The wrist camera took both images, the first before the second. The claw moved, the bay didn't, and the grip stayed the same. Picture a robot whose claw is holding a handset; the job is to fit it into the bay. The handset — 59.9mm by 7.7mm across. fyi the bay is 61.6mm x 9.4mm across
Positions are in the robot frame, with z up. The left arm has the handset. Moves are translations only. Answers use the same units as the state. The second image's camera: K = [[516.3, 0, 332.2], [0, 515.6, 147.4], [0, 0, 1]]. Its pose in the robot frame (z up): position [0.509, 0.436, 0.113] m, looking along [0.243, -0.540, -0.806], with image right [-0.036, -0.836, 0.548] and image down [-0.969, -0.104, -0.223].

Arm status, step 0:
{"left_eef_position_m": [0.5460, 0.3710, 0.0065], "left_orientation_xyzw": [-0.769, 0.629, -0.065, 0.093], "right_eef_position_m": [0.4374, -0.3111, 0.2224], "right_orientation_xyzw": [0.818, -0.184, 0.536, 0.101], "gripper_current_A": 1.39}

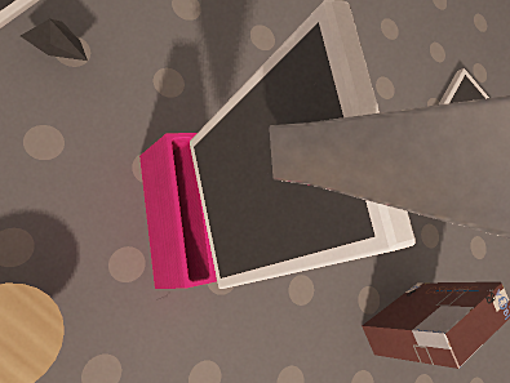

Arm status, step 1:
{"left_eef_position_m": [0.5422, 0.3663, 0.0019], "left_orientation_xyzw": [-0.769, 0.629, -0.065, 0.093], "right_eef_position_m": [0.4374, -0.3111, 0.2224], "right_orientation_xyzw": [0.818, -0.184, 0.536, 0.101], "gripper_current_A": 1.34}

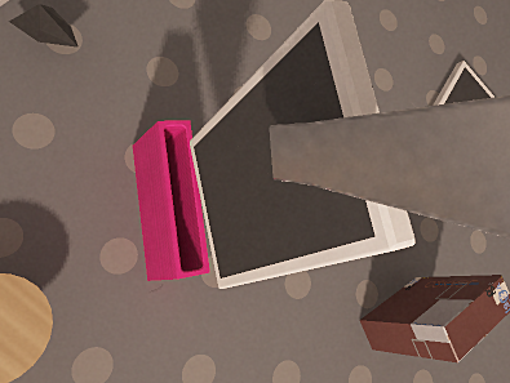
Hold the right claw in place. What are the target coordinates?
[0.4374, -0.3111, 0.2224]
